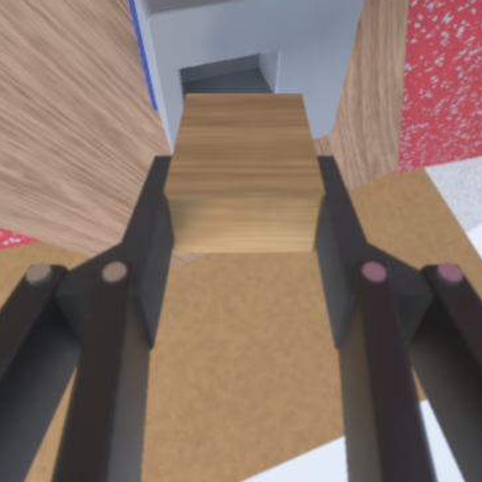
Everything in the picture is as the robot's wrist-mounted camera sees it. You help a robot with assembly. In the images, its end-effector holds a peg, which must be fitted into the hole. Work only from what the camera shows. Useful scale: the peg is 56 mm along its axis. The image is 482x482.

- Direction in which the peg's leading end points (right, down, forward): [0.00, -0.64, 0.77]
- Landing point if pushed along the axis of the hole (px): (223, 77)
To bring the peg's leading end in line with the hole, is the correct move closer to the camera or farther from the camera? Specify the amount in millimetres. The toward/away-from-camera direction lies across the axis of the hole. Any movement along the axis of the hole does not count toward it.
5.2 mm farther
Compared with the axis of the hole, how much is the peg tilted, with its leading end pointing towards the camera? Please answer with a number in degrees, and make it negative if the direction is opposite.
-17.8
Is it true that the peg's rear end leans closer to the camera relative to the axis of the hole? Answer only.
Yes
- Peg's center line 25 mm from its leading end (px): (244, 158)
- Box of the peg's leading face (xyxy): [190, 94, 297, 142]
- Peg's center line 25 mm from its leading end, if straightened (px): (267, 167)
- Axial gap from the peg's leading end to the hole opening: 27.1 mm
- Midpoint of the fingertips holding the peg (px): (244, 184)
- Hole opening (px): (231, 84)
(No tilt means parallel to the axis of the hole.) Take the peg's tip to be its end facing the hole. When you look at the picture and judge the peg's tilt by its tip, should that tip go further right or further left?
The tip should go further left.
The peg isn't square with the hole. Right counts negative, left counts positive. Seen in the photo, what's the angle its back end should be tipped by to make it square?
-13.0°
